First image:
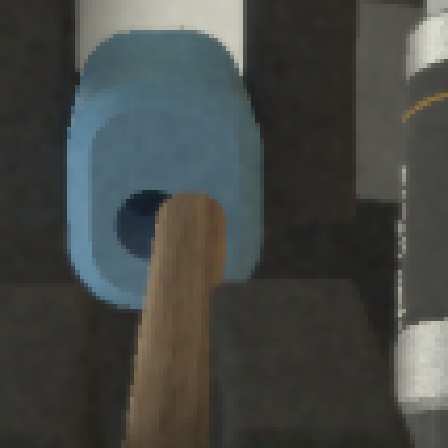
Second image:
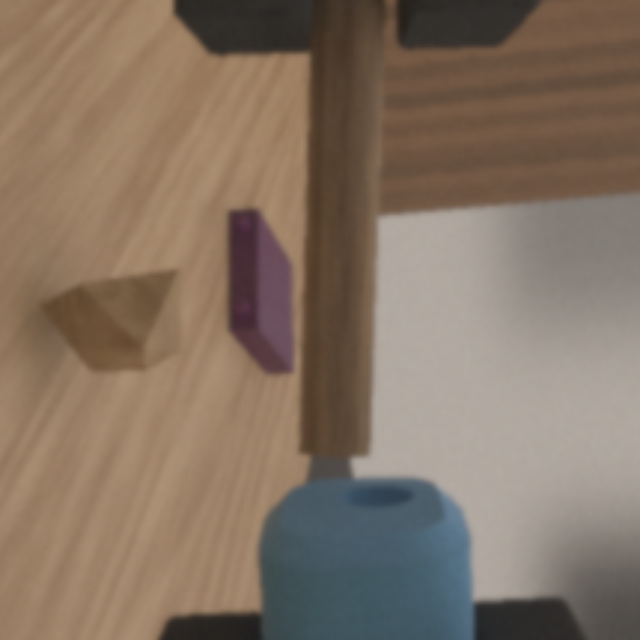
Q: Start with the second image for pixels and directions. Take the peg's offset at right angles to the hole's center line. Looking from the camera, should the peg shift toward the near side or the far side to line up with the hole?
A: Far side
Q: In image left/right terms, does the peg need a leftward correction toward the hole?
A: No
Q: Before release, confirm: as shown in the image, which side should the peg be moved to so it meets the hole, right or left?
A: Right
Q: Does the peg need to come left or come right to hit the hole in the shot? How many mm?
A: Right, 4 mm
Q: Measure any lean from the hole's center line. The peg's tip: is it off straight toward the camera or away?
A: Toward, by 10°.
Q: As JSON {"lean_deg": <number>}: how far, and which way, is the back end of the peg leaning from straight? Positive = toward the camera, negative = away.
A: {"lean_deg": -10}
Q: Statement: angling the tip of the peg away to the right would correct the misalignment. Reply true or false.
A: true
